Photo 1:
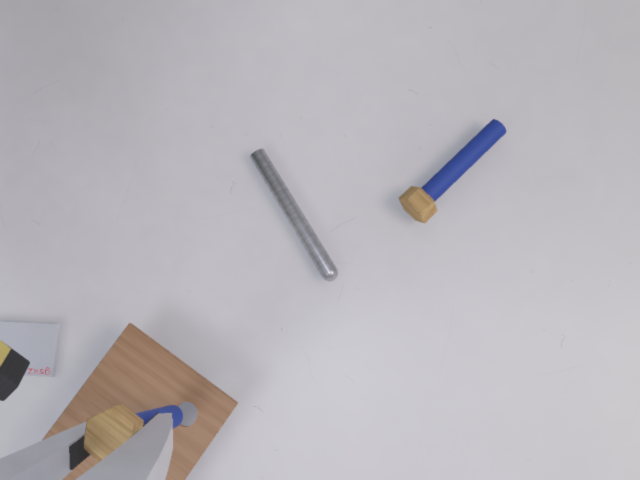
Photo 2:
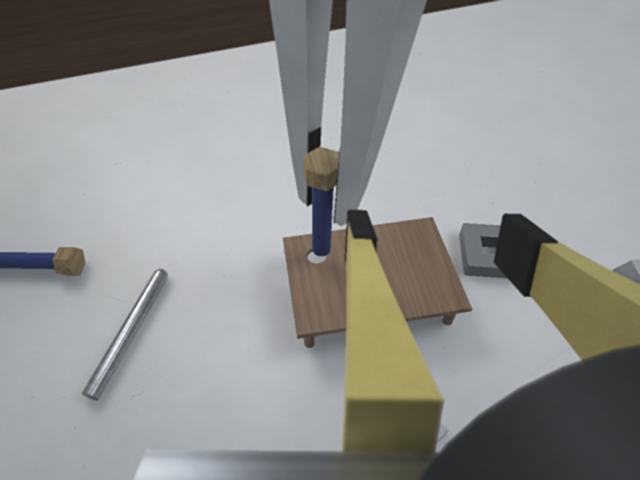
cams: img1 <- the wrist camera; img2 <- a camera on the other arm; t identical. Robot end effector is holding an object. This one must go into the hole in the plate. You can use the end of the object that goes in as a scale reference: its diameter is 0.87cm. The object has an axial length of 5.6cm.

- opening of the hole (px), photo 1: (185, 414)
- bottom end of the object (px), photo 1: (171, 416)
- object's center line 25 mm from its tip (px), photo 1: (147, 423)
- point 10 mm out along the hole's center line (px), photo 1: (178, 416)
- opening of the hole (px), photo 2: (316, 255)
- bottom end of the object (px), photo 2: (321, 249)
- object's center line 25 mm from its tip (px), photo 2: (322, 214)
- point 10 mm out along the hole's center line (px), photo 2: (316, 242)
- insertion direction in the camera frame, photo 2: [0.02, 0.62, 0.78]
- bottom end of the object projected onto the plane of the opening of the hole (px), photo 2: (321, 258)
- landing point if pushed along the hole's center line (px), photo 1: (177, 414)

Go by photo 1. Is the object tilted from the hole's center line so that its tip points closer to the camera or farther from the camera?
closer

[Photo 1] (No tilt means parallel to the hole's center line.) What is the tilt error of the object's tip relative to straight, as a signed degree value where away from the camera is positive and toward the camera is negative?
-2°

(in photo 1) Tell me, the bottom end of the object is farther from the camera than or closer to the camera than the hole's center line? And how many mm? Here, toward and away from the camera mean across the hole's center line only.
3.1 mm farther
